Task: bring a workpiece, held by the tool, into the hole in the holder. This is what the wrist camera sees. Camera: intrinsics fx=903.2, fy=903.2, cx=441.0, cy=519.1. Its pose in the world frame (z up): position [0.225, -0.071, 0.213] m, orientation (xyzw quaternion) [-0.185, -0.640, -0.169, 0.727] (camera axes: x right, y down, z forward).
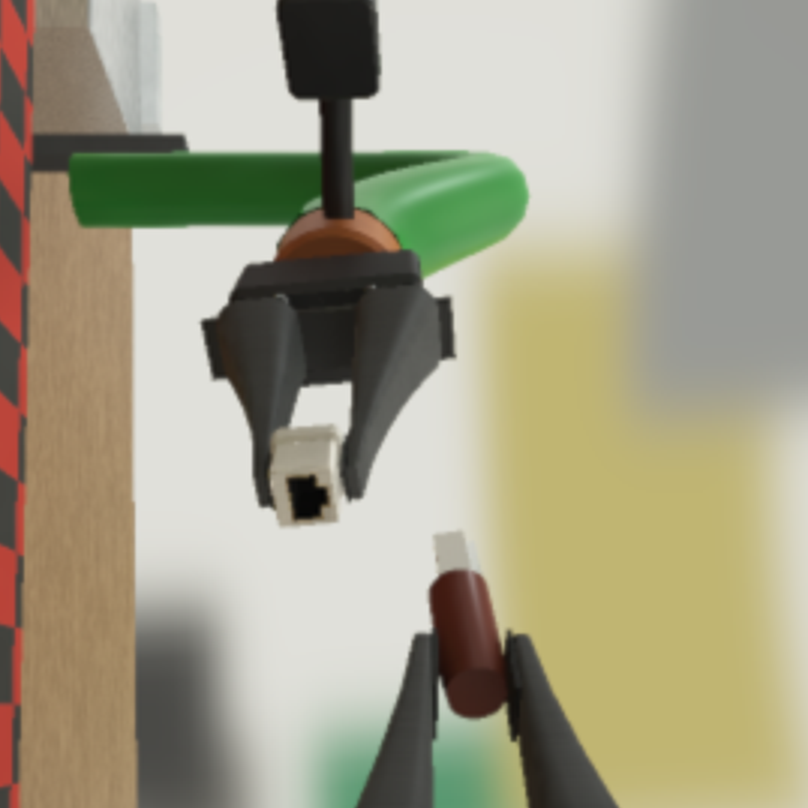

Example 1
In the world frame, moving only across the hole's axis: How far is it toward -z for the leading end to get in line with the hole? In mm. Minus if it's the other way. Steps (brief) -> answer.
Move to the right ≈ -34.0 mm, along [0.07, 0.04, 1.00]
Move further from the camera ≈ 3.3 mm, along [0.00, 1.00, -0.04]
z: -34.0 × 1.0 + 3.3 × -0.04 = -34.1 mm
=> 34.1

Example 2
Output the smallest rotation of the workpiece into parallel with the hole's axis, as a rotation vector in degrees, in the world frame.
[0, 2, -5]

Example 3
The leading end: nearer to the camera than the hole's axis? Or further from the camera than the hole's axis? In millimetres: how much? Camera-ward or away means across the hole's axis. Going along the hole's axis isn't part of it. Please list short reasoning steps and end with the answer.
Leading end at x=450, y=553, hole at x=304, y=497
Gap along the axis ≈ 31.2 mm
Pushed straight in, it lands at x=441, y=488
Its miss has a component of 11.8 px nearer to the camera
Scale that way ≈ 3.57 px/mm
Offset = 11.8 / 3.57 = 3.3 mm
=> 3.3 mm nearer

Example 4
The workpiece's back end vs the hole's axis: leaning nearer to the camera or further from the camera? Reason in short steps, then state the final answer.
Leading end at x=450, y=553
30 mm back along its center line: x=467, y=644
If it were straight, that would be at x=461, y=634
The difference has a component of 10.1 px further from the camera
At about 4.26 px/mm, that's 10.1 / 4.26 = 2.4 mm
Its back end leans asin(2.4 / 30) = 5° that way, so its leading end points nearer to the camera
=> Further

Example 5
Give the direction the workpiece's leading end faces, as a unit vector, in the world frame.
[-1.00, -0.08, 0.02]

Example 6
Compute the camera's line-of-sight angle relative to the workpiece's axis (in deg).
36

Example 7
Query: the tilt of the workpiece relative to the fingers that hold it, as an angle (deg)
10

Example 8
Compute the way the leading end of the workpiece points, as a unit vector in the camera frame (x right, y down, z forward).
[-0.10, -0.55, 0.83]

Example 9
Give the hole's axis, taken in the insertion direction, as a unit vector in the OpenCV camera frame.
[-0.06, -0.48, 0.87]

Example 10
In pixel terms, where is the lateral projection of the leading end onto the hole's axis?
x=294, y=564
